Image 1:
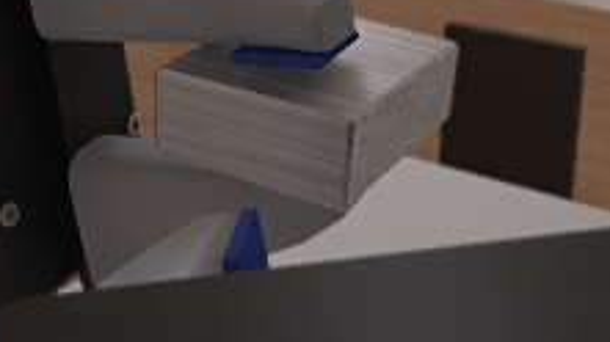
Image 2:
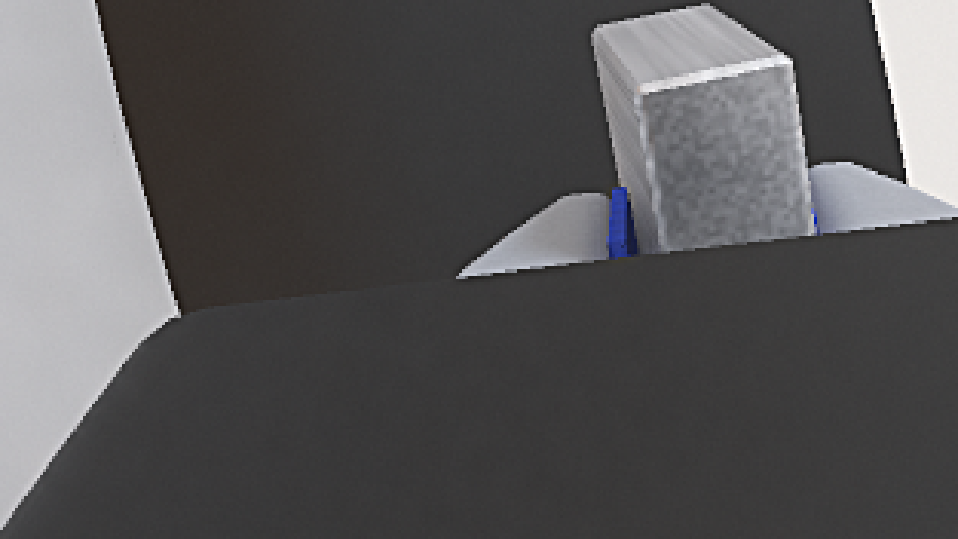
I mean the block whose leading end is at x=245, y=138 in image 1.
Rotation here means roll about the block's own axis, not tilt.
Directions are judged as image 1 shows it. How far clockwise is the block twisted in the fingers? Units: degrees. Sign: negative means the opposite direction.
10

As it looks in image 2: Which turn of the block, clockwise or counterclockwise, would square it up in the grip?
clockwise

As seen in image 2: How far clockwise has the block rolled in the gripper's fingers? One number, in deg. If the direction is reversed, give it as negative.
-10

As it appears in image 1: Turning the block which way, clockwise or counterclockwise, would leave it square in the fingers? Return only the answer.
counterclockwise

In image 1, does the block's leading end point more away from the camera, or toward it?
toward
